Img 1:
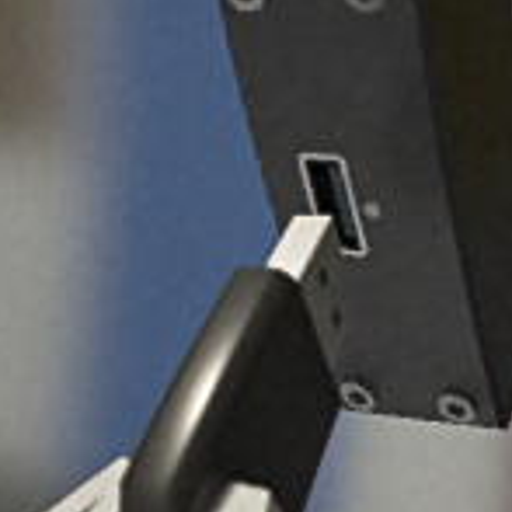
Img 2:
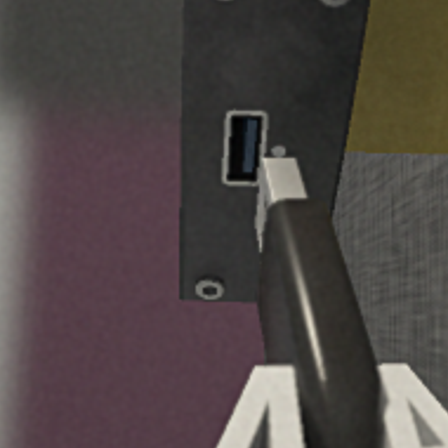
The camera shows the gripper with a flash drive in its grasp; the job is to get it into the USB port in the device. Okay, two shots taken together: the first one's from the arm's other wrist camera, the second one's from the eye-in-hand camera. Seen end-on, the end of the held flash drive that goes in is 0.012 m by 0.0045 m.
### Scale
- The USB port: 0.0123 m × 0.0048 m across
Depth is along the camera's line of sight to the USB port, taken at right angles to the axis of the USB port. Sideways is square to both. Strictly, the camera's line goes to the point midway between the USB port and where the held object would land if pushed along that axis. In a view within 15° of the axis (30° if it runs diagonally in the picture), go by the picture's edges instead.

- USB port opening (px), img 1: x=333, y=205
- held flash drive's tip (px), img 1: x=327, y=262
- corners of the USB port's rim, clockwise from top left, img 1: x=303, y=158, x=339, y=160, x=362, y=251, x=327, y=247
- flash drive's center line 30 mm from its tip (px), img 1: x=224, y=486
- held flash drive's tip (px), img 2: x=274, y=191
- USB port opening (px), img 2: x=244, y=149
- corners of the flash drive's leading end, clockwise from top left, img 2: x=262, y=156, x=295, y=156, x=286, y=223, x=255, y=224
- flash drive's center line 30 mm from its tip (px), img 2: x=316, y=370
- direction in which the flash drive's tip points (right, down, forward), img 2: [-0.10, -0.51, 0.85]
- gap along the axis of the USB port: 10 mm
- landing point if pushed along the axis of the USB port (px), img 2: x=270, y=150
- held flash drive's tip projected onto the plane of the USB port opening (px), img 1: x=362, y=207
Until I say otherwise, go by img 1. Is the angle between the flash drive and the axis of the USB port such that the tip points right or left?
left
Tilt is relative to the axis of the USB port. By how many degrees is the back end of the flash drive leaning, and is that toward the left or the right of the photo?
4°, toward the right.
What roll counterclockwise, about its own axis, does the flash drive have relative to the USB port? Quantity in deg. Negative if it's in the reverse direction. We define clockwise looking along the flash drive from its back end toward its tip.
0
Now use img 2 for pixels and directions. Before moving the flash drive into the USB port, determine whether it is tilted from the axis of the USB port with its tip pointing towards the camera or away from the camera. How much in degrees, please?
towards, 1 degree
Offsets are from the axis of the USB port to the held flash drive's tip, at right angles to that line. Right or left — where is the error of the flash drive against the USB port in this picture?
Right
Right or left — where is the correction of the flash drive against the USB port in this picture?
Left
